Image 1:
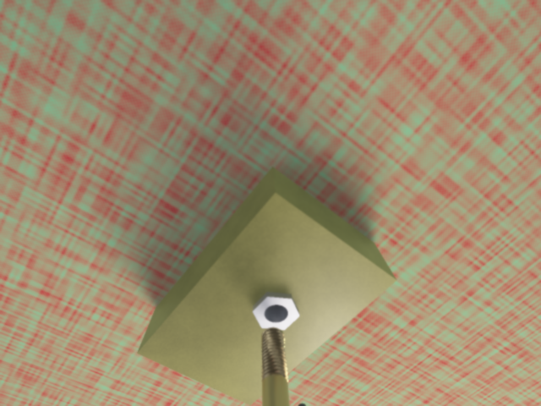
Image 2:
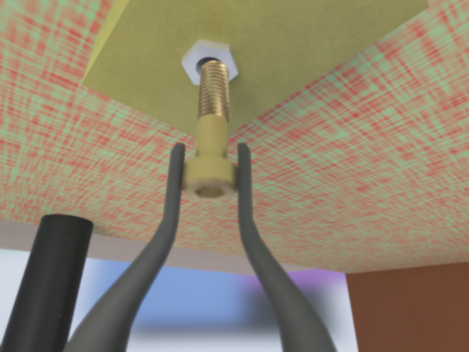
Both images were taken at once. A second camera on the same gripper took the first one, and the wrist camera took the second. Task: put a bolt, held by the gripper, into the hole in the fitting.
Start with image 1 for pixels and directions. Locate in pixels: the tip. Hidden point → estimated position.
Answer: (272, 334)
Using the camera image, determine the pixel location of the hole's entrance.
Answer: (276, 313)
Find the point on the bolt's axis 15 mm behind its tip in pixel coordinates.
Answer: (274, 373)
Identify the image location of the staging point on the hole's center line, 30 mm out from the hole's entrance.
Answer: (281, 394)
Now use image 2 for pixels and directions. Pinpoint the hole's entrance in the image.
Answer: (210, 68)
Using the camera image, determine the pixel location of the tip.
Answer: (214, 71)
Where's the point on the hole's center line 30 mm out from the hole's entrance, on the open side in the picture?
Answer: (205, 155)
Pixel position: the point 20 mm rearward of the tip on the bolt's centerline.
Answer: (212, 130)
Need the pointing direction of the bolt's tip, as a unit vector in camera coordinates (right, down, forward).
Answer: [0.00, -0.90, 0.44]
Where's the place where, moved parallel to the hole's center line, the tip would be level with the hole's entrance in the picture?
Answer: (215, 57)
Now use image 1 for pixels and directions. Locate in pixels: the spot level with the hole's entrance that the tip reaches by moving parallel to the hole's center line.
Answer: (272, 322)
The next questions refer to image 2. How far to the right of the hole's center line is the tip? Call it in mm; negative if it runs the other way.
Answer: 1.3
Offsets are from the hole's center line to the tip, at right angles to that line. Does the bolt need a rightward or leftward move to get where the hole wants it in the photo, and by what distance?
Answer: Leftward, 1.3 mm
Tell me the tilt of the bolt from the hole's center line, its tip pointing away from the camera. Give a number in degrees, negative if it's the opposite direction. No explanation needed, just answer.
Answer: 0
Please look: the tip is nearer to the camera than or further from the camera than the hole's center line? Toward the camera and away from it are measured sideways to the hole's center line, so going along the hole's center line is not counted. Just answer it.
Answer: Nearer
